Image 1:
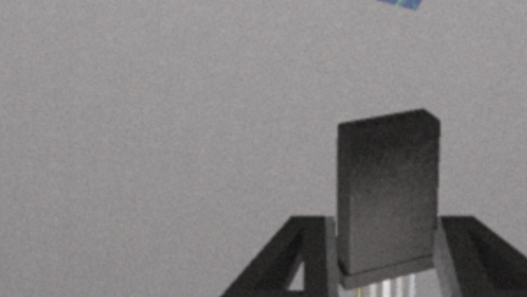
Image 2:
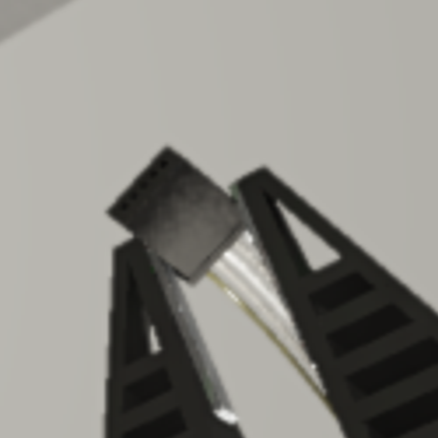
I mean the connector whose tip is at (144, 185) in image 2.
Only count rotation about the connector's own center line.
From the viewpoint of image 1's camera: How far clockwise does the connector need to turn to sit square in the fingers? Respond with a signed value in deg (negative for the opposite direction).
23

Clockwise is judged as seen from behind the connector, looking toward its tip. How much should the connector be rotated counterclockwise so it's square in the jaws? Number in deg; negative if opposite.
23

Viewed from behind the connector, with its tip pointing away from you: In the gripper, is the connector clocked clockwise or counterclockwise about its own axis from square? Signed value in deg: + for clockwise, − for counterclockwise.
23
